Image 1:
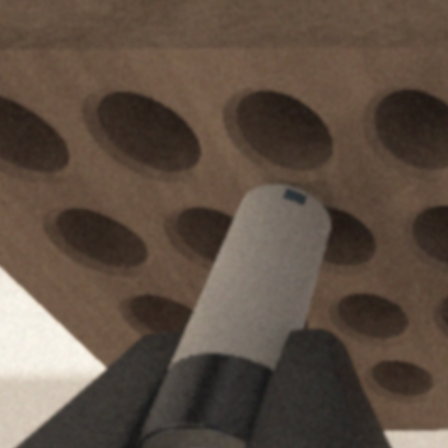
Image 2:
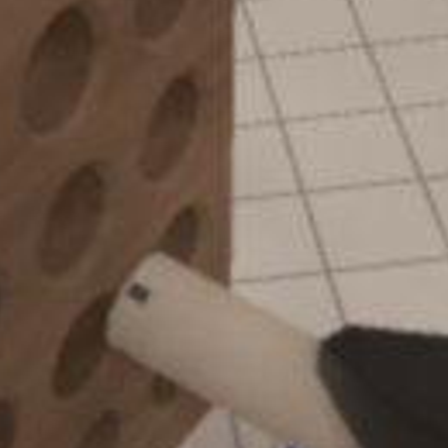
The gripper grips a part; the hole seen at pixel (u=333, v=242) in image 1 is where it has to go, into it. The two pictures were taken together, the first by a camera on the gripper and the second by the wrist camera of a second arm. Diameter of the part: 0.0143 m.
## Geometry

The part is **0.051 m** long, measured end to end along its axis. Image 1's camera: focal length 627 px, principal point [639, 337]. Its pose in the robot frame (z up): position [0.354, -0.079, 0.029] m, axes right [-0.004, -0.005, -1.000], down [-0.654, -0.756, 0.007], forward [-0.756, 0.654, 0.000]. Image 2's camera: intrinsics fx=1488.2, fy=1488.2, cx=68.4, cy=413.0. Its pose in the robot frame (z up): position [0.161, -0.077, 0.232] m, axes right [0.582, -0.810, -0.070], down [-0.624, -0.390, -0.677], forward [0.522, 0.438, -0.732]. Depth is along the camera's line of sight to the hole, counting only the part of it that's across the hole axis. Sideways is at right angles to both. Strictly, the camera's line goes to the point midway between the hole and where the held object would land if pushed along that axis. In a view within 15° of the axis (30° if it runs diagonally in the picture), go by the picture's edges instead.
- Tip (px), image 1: [287, 216]
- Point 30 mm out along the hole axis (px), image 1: [275, 364]
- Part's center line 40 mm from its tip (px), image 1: [225, 394]
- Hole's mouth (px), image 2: [90, 352]
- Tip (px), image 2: [134, 298]
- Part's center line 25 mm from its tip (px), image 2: [291, 385]
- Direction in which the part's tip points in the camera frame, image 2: [-0.81, -0.48, 0.33]
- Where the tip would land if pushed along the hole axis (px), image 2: [121, 293]
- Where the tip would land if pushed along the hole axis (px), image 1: [291, 208]

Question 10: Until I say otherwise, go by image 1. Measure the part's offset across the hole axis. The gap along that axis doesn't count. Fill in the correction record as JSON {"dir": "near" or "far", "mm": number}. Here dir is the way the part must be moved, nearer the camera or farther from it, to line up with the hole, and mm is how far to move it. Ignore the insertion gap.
{"dir": "far", "mm": 3}

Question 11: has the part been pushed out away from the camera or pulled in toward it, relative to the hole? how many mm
pulled in toward the camera, 3 mm

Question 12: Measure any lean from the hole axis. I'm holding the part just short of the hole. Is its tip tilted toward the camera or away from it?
Away from the camera.

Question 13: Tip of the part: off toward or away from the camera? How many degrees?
Away, 5.3°

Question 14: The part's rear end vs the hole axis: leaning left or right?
Right

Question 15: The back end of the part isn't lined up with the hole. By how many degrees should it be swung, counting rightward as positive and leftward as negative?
-6.2°
